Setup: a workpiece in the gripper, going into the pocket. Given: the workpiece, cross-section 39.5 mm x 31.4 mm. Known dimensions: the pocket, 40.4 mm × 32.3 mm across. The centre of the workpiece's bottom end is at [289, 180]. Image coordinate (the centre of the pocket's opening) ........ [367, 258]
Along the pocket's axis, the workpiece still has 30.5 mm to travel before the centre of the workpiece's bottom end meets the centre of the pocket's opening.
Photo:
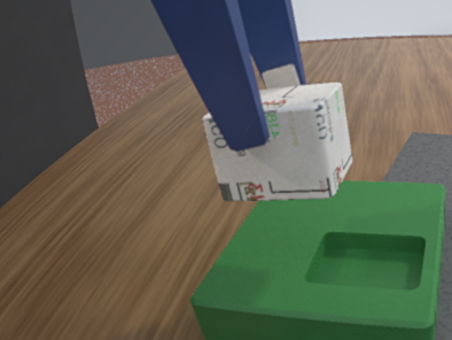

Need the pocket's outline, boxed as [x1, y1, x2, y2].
[302, 231, 426, 290]
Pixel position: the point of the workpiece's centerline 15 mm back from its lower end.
[281, 139]
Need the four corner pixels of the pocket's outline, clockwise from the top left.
[324, 231], [426, 236], [419, 290], [302, 282]
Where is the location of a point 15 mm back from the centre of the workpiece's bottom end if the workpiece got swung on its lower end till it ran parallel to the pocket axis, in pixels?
[283, 139]
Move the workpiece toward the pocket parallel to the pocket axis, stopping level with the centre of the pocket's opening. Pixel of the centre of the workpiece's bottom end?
[300, 252]
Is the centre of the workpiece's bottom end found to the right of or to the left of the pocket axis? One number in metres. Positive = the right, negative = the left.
-0.0244
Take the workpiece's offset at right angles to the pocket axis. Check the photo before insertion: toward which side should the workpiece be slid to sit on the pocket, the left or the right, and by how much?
The right, 24.4 mm
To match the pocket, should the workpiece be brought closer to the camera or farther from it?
Closer
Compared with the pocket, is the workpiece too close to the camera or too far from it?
Too far
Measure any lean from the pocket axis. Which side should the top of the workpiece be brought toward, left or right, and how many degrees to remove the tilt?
Right, 3°
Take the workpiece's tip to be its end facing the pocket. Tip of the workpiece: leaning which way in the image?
Right
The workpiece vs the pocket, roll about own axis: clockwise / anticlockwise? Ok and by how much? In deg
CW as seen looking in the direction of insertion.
0°
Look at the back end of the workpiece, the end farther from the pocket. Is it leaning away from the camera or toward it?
Away
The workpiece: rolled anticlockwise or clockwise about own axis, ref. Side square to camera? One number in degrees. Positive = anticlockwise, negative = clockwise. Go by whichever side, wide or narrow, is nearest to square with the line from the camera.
-23
